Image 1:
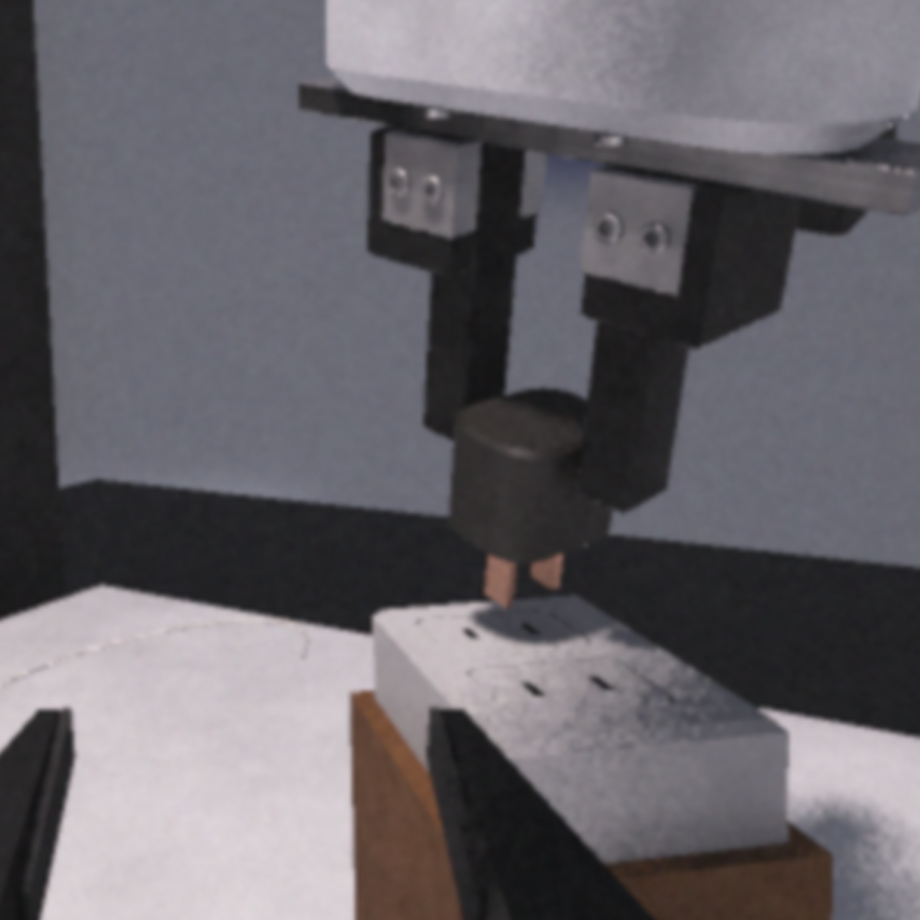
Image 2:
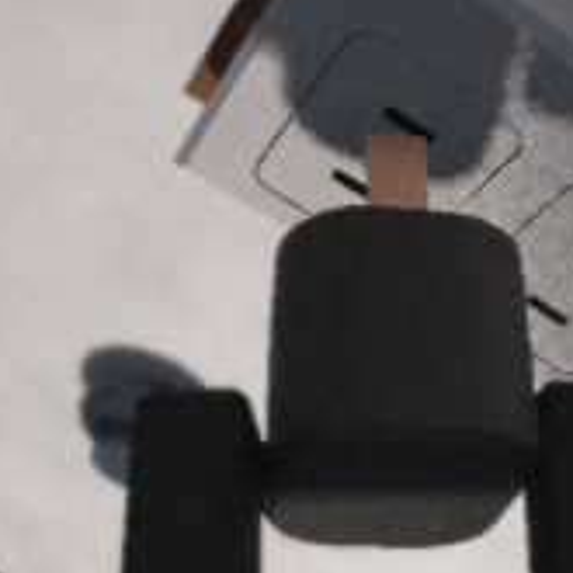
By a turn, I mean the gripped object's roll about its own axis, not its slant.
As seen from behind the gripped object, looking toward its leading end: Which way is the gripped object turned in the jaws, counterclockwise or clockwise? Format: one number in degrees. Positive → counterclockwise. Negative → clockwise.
-9
